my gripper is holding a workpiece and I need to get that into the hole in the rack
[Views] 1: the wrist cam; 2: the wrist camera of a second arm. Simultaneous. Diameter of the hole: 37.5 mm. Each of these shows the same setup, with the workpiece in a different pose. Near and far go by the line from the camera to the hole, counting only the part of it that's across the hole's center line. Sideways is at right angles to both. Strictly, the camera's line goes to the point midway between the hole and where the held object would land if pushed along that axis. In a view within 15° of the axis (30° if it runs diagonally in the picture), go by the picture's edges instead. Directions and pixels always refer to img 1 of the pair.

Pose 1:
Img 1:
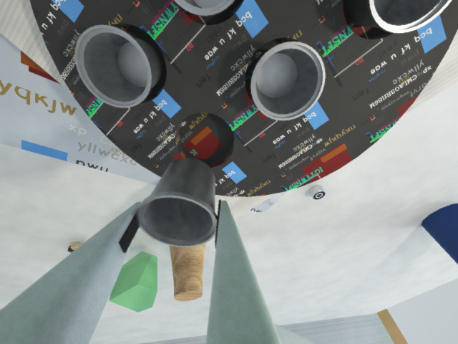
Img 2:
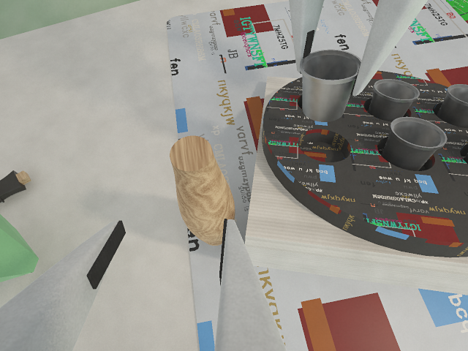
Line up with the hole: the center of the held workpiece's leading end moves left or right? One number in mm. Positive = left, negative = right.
-1.7
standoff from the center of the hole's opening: 30.0 mm

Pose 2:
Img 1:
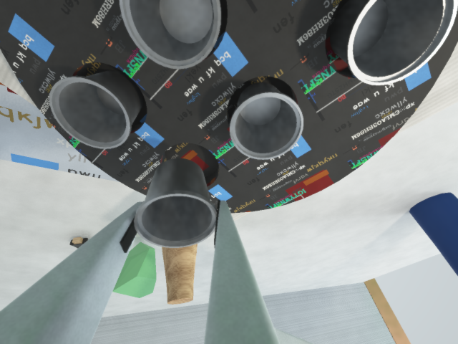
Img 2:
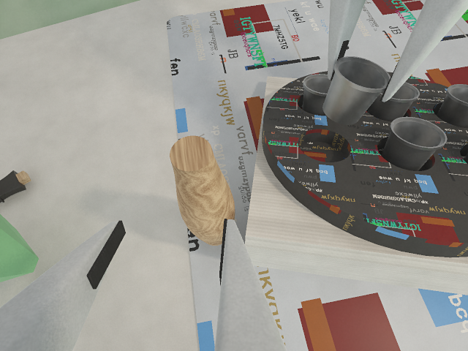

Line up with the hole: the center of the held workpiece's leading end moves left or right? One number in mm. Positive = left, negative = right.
-4.1
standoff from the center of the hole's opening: 22.5 mm

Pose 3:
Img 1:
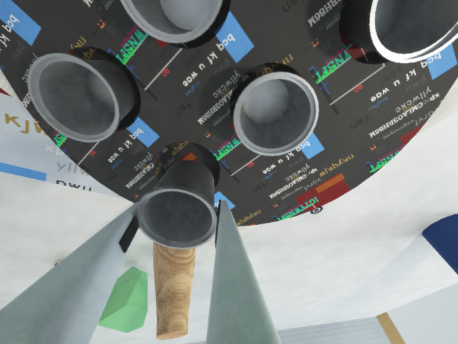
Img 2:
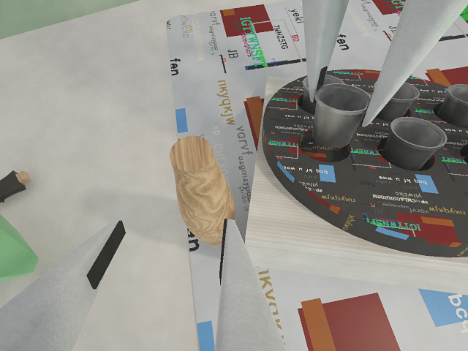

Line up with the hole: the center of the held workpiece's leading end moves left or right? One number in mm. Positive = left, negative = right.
+2.8
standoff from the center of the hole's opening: 9.3 mm

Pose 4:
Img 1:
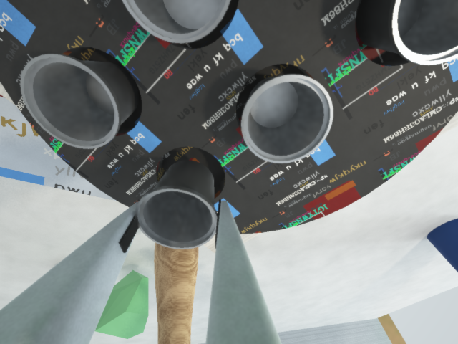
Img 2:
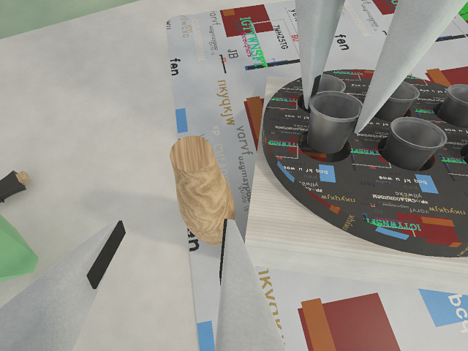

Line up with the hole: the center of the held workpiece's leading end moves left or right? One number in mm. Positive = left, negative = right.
0.0
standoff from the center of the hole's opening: 2.8 mm

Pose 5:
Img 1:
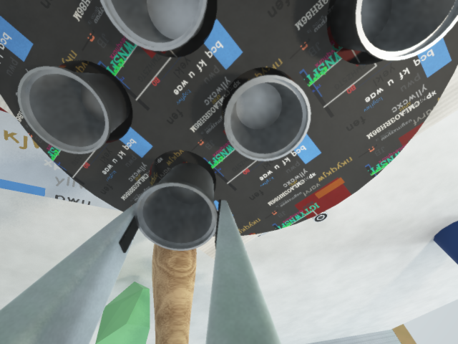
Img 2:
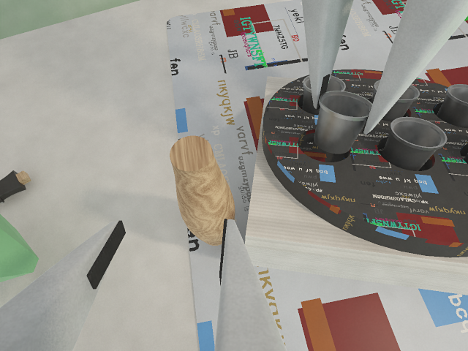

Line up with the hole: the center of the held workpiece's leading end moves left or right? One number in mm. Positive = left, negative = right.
+4.2
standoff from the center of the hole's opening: 4.8 mm
